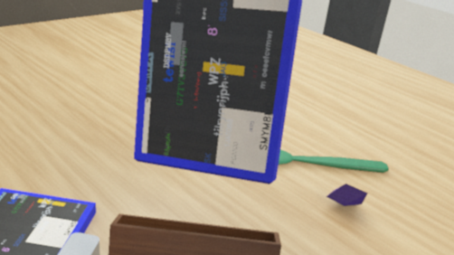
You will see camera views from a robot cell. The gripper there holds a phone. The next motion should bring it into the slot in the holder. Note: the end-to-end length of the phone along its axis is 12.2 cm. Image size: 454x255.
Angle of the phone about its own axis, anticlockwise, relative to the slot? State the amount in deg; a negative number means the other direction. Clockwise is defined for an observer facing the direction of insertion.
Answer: -15

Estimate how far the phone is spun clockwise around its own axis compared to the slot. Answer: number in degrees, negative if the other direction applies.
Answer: 15

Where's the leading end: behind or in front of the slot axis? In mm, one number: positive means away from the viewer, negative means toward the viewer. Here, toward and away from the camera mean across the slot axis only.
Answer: 6

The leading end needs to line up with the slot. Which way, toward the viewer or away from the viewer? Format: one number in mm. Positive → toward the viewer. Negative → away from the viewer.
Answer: 6

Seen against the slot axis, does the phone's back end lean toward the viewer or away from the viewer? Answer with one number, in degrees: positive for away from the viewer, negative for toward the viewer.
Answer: 0
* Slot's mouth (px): (196, 228)
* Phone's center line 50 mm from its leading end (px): (214, 56)
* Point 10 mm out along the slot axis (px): (198, 207)
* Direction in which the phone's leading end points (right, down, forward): [-0.09, 0.95, 0.31]
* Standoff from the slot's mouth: 25 mm
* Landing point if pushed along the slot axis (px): (197, 224)
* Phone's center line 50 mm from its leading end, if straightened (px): (214, 56)
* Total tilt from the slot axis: 0°
